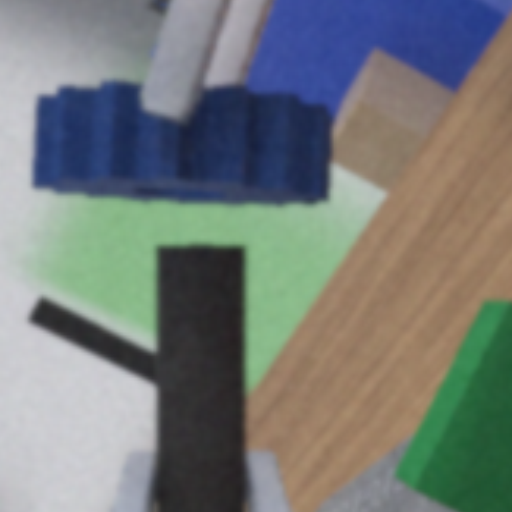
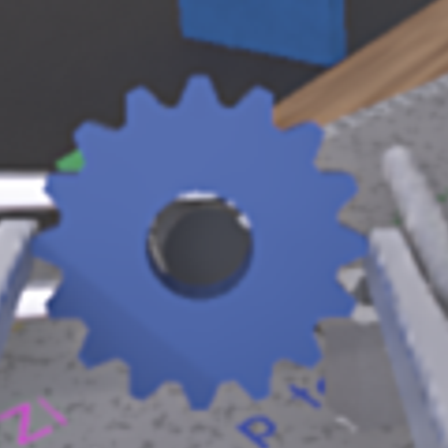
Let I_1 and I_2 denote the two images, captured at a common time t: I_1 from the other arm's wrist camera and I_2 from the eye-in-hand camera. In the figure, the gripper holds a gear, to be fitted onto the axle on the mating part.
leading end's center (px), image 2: (200, 236)
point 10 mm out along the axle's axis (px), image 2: (208, 259)

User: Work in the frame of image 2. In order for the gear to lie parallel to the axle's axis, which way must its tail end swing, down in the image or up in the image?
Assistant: up
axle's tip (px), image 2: (208, 254)
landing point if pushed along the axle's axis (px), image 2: (200, 233)

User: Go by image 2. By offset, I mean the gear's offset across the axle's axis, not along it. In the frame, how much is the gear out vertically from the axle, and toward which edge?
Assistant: 3 mm, toward the top edge

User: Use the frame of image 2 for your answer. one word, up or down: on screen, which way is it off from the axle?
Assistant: up
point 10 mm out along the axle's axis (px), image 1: (201, 180)
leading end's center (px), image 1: (179, 193)
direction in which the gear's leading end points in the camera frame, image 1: [-0.05, 0.98, 0.19]
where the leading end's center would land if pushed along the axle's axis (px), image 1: (179, 245)
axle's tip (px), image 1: (201, 245)
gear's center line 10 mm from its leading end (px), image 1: (183, 127)

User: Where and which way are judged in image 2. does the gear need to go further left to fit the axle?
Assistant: no

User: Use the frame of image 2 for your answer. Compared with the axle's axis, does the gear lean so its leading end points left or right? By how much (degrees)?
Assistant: 0 deg

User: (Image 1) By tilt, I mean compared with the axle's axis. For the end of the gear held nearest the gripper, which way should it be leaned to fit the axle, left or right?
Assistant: left

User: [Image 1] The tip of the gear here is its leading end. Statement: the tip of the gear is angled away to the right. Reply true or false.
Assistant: false
